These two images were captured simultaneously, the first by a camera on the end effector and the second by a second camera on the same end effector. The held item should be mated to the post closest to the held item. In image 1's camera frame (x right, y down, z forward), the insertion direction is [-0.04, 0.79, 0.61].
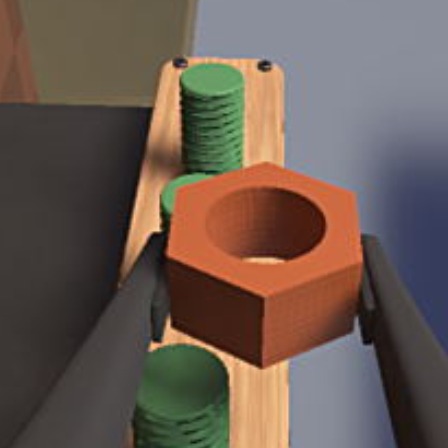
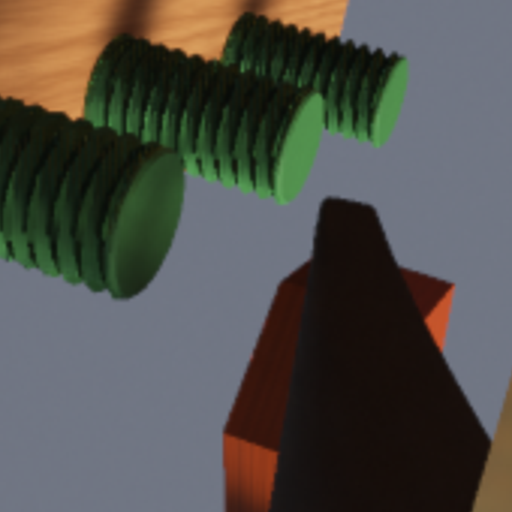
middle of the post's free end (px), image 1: [179, 377]
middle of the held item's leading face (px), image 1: [262, 295]
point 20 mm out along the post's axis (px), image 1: [174, 281]
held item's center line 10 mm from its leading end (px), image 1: [264, 242]
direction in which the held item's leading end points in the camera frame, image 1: [-0.04, 0.79, 0.61]
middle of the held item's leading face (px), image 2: [276, 379]
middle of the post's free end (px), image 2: [151, 225]
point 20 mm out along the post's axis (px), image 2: [344, 288]
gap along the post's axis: 15 mm
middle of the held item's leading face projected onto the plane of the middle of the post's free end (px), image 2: [142, 332]
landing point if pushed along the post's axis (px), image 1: [260, 364]
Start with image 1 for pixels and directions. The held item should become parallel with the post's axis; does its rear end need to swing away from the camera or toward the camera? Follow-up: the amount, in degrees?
0 deg
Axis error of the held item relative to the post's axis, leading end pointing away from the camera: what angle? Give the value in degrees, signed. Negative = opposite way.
0
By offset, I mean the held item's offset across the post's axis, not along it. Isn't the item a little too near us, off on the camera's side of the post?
No
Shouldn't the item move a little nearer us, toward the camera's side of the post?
Yes
